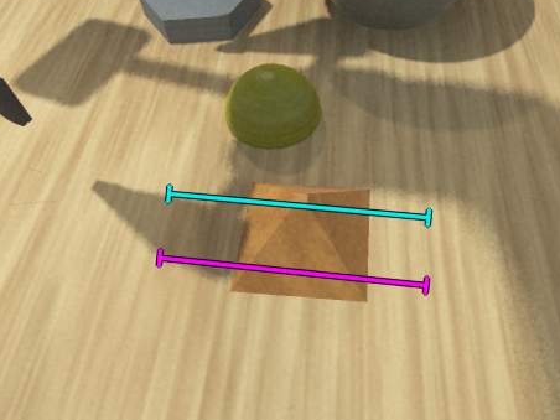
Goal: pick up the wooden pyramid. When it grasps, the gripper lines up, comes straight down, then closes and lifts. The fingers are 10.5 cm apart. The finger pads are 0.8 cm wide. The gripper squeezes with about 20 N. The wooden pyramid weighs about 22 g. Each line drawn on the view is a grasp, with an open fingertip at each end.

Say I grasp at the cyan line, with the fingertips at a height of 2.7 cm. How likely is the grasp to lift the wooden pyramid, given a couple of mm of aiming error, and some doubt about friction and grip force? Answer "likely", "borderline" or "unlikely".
unlikely
